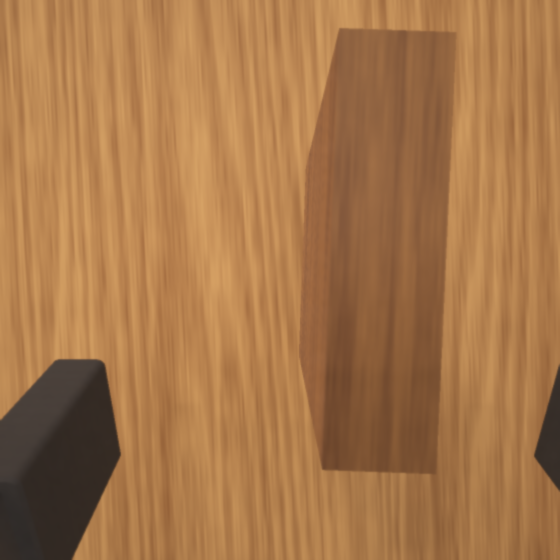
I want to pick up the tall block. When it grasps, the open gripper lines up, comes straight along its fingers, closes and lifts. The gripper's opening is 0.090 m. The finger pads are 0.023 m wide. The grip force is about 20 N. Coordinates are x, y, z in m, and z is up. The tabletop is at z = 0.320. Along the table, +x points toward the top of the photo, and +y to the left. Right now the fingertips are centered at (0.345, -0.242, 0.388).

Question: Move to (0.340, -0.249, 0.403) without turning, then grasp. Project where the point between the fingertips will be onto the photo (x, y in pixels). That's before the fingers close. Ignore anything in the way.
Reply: (380, 466)

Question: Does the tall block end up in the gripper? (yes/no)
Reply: yes
